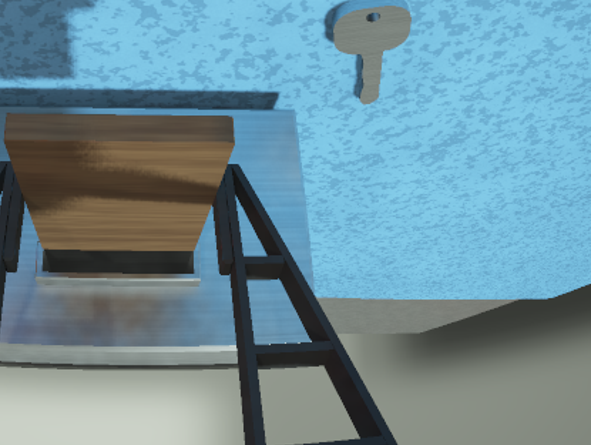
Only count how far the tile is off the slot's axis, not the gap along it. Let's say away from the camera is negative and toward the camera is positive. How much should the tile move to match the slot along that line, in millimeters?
+3.0 mm

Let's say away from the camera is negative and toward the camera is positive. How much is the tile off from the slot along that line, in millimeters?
-3.0 mm
